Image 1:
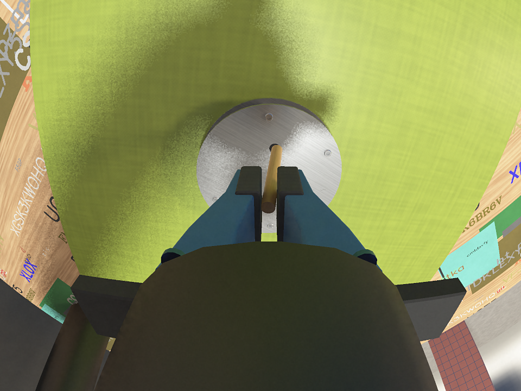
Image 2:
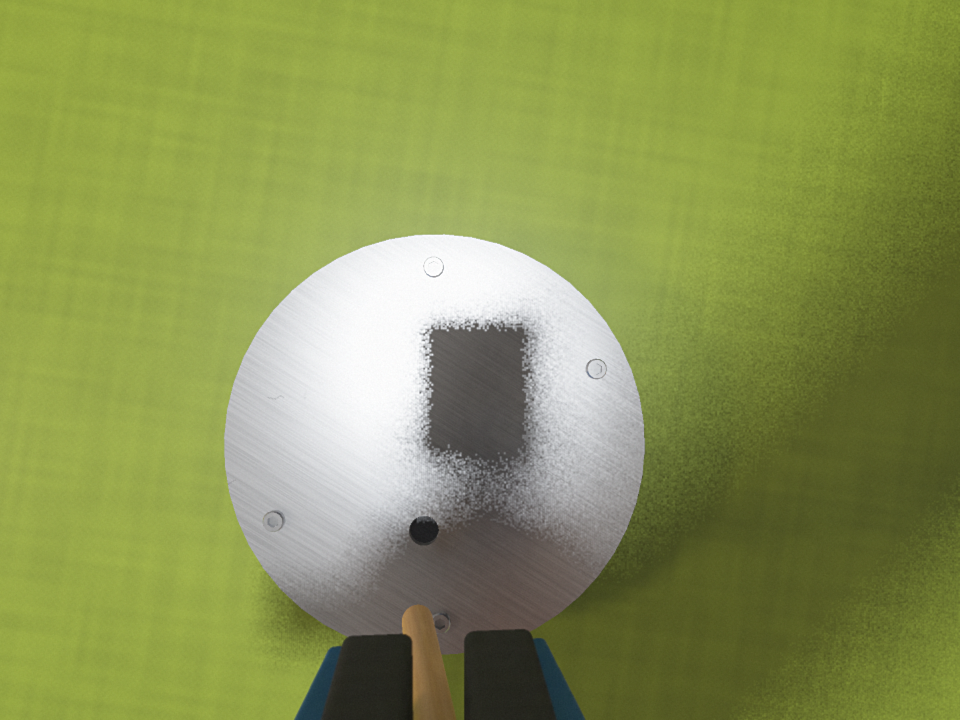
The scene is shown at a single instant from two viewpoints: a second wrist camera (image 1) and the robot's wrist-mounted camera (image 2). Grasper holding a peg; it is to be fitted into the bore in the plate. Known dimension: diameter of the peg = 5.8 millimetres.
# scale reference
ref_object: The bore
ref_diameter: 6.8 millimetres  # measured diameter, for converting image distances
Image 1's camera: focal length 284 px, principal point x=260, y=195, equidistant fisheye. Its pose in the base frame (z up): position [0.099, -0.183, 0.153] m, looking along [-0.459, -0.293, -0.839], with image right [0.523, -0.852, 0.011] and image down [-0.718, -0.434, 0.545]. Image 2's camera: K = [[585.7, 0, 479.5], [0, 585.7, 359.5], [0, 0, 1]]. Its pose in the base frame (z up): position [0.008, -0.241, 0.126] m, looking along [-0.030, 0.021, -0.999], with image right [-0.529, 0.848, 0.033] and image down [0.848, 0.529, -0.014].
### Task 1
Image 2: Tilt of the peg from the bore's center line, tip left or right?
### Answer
left
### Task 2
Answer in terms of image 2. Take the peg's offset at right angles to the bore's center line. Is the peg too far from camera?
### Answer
Yes
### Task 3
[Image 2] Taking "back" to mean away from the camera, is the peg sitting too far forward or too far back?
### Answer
too far back
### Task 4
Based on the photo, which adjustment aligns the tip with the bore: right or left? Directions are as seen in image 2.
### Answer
left
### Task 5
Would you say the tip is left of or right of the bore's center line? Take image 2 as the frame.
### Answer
right
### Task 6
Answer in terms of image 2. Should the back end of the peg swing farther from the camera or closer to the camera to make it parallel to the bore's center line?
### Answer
farther
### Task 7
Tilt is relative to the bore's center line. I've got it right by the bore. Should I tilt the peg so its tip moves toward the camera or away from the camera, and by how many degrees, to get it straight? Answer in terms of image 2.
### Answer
Tip toward the camera, 5°
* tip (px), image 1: x=276, y=149
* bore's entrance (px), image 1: x=274, y=148
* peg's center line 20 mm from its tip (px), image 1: x=273, y=169
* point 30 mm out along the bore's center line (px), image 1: x=277, y=171
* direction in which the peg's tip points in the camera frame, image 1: [0.12, -0.59, 0.80]
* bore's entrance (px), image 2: x=423, y=530
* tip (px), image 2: x=417, y=620
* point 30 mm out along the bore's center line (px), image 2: x=413, y=577
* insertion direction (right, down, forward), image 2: [-0.03, 0.01, 1.00]
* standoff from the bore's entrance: 24.3 mm
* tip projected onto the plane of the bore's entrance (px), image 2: x=425, y=574
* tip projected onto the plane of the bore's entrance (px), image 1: x=274, y=133
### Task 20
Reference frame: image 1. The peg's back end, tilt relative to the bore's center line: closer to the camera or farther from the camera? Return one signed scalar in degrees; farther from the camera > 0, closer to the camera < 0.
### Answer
2
